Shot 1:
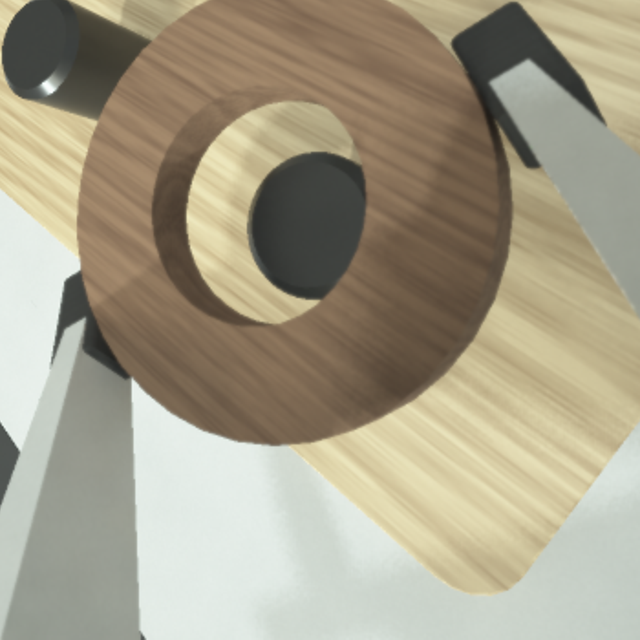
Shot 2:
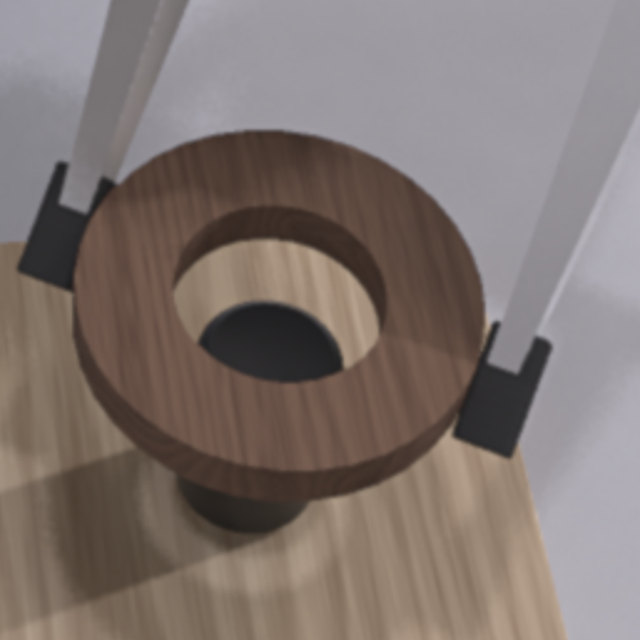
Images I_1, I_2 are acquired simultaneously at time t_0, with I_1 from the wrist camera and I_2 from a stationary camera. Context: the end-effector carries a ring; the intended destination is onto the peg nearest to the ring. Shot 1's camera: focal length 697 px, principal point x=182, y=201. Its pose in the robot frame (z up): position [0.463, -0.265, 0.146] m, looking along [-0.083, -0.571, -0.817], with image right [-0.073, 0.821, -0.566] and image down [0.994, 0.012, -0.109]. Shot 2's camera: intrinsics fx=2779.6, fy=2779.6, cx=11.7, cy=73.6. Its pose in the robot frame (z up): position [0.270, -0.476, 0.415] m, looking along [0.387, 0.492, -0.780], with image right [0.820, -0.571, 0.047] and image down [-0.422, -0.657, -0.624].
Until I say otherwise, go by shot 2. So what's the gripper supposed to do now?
It's lined up and straight, so slide it straight on.
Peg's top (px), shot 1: x=307, y=224
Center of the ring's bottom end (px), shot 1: x=279, y=211
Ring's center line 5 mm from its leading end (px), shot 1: x=263, y=207
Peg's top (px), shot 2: x=271, y=355
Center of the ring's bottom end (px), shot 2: x=273, y=326
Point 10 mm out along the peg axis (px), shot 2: x=278, y=320
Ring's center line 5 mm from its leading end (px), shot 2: x=277, y=308
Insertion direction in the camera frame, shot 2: [-0.05, 0.62, 0.78]
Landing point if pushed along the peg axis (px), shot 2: x=266, y=359
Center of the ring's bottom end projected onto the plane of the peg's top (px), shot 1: x=306, y=217
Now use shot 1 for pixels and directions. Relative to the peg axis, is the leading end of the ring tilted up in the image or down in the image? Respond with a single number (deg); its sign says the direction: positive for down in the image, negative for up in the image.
0
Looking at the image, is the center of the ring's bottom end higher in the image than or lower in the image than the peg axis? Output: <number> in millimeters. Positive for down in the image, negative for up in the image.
-1
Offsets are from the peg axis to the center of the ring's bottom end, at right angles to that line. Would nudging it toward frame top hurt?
Yes
